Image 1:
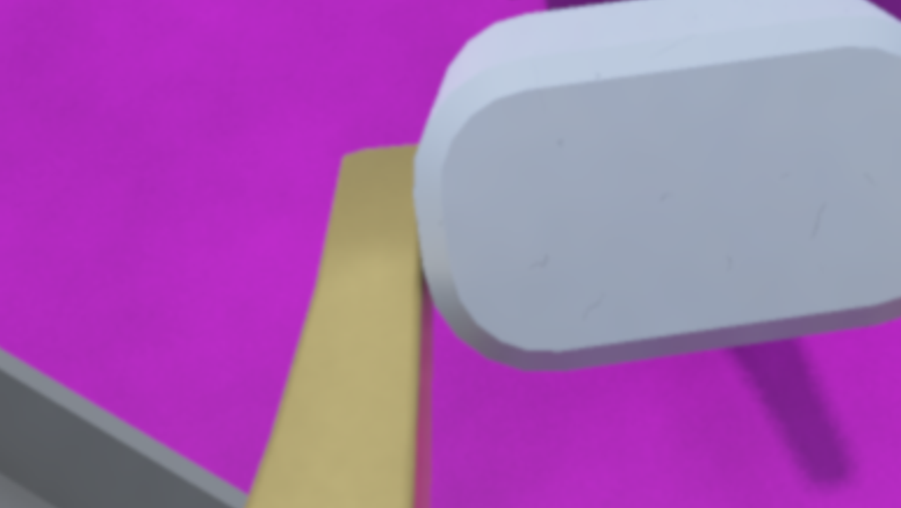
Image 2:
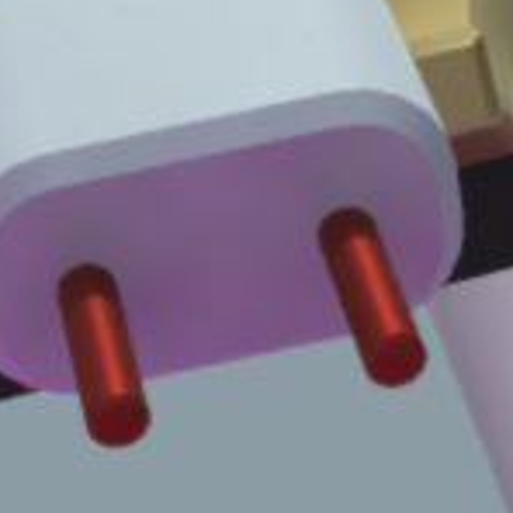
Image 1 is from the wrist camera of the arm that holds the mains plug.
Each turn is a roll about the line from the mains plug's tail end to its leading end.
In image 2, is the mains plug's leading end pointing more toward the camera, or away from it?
Toward
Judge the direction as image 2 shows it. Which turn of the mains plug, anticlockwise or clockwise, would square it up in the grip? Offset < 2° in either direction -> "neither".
Anticlockwise
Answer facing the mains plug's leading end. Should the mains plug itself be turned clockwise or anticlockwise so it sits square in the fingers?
Anticlockwise
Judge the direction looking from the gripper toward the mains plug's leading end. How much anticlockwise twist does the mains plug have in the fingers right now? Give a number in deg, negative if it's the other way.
3
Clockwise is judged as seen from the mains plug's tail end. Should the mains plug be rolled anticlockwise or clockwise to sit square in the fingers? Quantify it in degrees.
Clockwise, 3°
